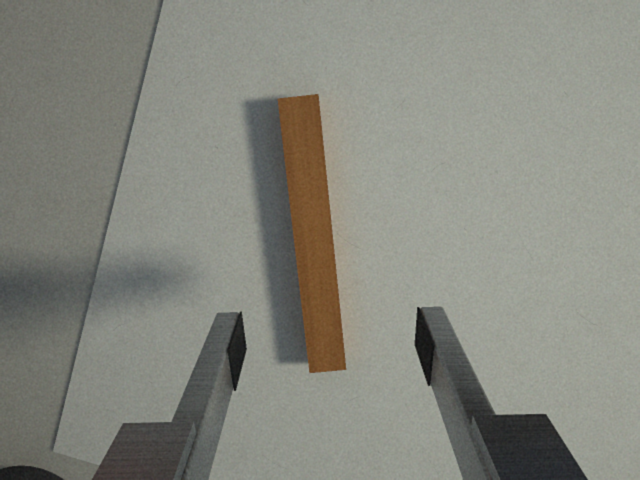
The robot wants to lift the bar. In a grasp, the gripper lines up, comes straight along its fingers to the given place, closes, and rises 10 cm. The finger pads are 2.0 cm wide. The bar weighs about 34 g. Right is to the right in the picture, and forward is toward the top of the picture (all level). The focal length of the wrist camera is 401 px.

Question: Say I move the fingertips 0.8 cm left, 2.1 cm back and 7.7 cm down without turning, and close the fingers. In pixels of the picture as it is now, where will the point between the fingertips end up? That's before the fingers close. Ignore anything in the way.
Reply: [316, 314]

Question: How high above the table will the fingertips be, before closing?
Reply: 0.9 cm

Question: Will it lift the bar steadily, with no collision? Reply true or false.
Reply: true

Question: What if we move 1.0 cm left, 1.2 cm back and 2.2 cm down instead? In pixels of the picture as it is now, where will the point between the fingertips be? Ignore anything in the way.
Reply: [308, 334]

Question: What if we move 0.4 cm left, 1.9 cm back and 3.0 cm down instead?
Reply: [321, 341]
